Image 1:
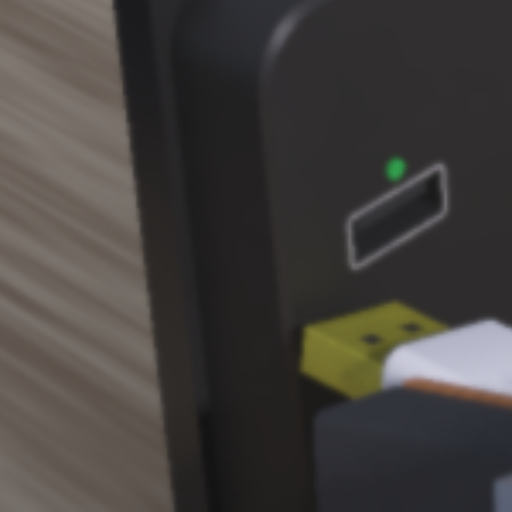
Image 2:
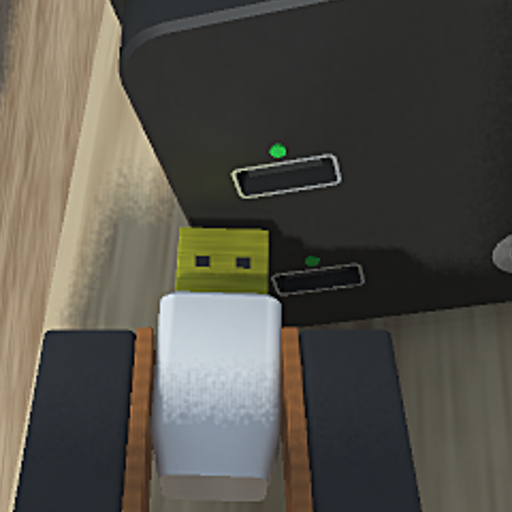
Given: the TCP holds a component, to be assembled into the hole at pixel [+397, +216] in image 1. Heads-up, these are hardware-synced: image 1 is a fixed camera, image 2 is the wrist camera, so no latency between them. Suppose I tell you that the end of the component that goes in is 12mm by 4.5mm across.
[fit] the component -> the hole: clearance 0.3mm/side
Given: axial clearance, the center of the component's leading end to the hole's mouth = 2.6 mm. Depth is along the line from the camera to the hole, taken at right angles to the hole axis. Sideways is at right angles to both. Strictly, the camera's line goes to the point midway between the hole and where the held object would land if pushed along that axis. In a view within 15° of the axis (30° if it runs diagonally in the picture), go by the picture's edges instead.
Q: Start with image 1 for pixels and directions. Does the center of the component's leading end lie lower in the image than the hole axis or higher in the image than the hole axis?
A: lower
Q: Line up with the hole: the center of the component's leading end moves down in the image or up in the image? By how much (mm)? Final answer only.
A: 12 mm up
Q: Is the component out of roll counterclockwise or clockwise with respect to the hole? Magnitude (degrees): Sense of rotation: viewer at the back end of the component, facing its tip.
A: 15° clockwise
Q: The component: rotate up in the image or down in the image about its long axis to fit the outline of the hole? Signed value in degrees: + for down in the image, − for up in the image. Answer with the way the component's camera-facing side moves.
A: 15
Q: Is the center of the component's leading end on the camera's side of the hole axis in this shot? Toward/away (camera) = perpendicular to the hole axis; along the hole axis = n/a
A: yes
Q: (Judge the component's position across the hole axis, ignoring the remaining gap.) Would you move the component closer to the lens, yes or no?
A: No
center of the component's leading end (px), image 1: (348, 335)
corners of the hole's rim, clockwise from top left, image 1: (349, 220), (440, 166), (444, 211), (353, 266)
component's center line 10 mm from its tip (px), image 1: (421, 372)
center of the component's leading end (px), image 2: (224, 237)
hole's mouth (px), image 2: (286, 176)
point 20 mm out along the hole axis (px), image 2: (290, 309)
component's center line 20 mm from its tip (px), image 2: (218, 366)
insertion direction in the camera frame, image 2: [0.01, -0.86, 0.51]
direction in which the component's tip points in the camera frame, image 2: [0.04, -0.85, 0.52]
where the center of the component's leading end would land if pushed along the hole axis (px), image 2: (224, 221)
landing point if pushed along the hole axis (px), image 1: (329, 326)
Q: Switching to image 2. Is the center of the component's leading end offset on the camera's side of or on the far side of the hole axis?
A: far side
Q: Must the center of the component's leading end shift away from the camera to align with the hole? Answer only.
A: no
